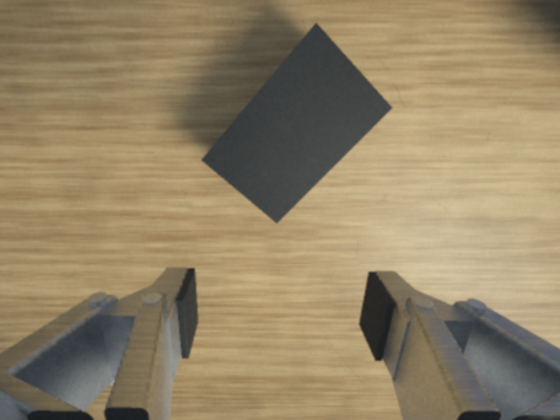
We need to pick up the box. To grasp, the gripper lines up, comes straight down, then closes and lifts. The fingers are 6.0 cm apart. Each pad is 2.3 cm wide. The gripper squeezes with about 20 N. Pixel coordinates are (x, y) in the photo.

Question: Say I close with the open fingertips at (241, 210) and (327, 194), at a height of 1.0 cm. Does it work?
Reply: No
